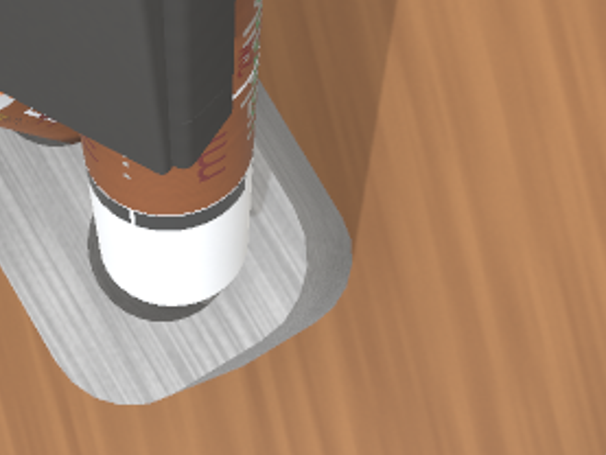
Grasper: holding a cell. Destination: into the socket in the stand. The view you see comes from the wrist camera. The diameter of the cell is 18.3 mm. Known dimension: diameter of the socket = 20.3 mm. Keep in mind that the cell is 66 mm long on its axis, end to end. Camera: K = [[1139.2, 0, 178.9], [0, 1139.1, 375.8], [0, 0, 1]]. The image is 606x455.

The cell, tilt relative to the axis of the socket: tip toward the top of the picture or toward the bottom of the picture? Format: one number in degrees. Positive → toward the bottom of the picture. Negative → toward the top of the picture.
30.2

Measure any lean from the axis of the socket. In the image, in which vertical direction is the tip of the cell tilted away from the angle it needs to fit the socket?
Down

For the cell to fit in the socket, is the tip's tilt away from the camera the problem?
Yes

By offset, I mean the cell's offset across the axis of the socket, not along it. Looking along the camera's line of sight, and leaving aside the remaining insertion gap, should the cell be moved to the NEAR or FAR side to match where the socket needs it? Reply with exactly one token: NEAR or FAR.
FAR

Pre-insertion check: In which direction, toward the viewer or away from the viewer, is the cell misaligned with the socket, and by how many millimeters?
Toward the viewer, 3.6 mm
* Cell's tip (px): [173, 241]
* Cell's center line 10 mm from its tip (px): [171, 197]
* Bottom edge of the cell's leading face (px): [170, 307]
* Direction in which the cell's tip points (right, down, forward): [0.02, 0.40, 0.92]
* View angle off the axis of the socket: 17.8 degrees
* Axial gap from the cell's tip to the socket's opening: 6.1 mm
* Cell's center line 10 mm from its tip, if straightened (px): [148, 240]
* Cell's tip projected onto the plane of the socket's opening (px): [187, 242]
